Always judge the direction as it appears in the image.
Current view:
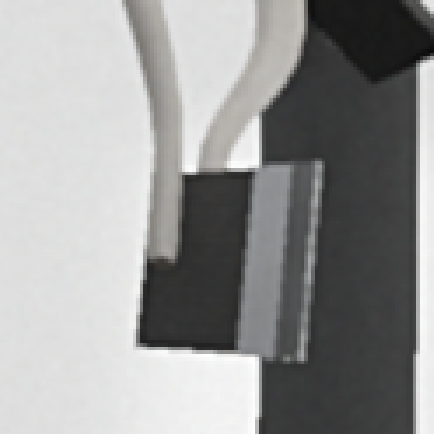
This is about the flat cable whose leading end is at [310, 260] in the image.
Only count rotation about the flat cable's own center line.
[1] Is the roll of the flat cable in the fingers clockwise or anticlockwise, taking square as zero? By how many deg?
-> 20 degrees anticlockwise
